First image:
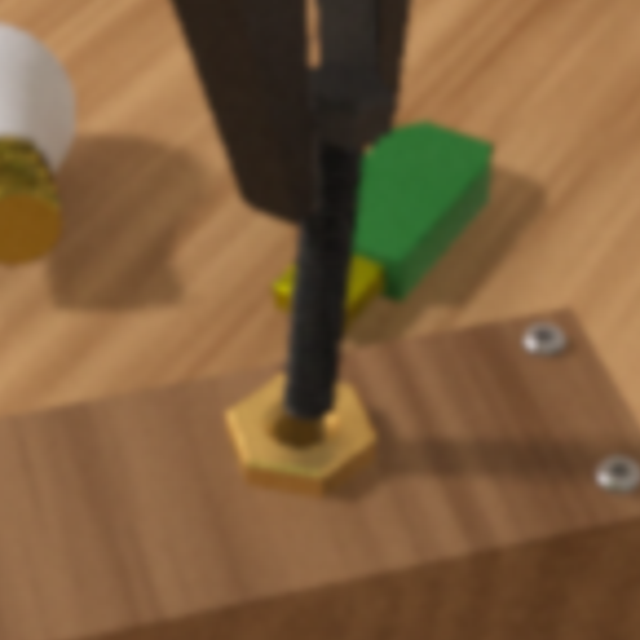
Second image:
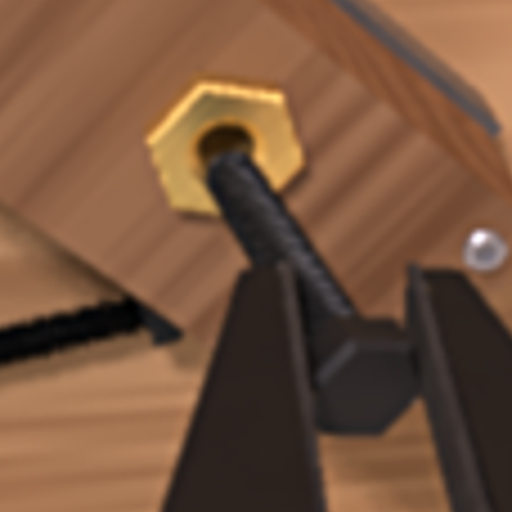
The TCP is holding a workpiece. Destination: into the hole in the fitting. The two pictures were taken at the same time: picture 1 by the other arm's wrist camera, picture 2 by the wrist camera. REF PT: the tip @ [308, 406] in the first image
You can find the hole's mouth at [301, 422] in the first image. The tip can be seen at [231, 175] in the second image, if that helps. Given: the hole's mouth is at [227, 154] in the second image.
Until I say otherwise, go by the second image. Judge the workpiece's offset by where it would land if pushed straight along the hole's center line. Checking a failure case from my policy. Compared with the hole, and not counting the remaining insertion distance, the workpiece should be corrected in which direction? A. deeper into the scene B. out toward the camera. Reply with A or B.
B

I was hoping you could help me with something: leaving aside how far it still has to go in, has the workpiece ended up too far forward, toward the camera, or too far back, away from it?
back

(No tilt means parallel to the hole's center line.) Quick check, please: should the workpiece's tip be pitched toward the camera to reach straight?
No

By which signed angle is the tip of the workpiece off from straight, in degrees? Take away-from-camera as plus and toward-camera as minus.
-3°

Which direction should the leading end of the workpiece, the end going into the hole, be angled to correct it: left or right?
right

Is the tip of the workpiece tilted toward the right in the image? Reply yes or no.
no
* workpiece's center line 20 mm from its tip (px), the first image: [325, 243]
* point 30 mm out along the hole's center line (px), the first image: [297, 196]
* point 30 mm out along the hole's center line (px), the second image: [273, 318]
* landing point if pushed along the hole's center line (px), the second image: [227, 162]
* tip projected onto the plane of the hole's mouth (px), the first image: [308, 424]

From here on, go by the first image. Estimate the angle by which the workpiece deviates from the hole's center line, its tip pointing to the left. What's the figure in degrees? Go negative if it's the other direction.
5

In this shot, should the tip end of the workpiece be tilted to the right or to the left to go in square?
It should be tilted to the right.

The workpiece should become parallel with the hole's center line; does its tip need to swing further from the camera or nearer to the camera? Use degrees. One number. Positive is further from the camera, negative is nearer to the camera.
8
